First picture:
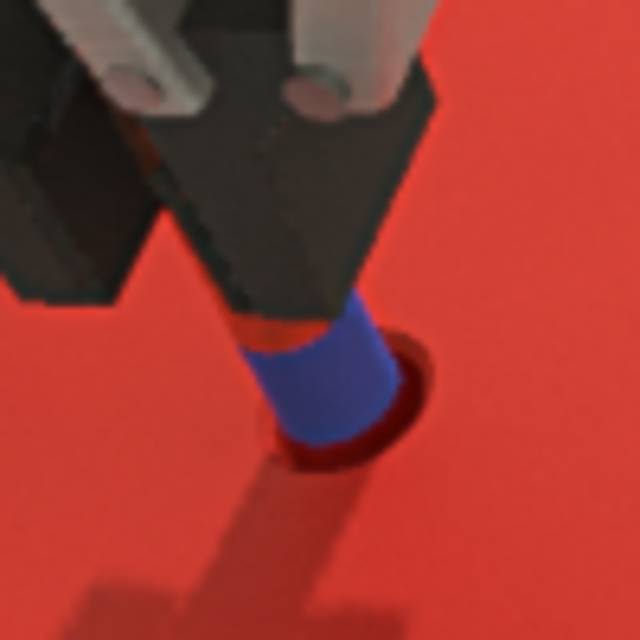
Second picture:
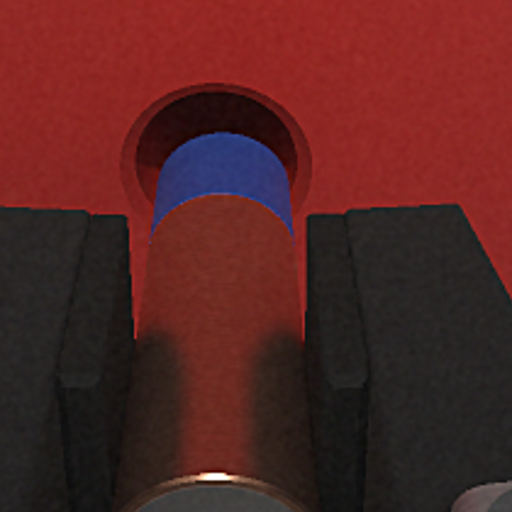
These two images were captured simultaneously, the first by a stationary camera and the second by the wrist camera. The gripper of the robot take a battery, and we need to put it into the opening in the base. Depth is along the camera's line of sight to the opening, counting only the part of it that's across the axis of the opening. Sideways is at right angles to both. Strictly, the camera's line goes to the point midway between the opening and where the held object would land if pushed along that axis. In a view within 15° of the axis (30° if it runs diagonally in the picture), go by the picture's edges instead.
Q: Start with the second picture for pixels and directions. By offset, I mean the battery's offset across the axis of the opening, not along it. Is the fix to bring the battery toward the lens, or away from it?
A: Toward the lens, 1 mm.

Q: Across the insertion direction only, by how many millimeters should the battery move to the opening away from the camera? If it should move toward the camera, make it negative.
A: -1 mm
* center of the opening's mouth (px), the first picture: x=344, y=400
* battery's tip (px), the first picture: x=339, y=396
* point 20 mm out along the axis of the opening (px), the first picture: x=258, y=235
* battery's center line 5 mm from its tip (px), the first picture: x=318, y=356
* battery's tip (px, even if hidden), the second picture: x=223, y=189
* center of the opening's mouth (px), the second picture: x=216, y=169
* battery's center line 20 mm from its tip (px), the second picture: x=220, y=316
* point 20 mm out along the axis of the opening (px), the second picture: x=211, y=291
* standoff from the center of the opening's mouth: 2 mm
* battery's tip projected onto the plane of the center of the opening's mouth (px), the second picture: x=223, y=180
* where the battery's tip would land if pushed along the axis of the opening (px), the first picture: x=346, y=410
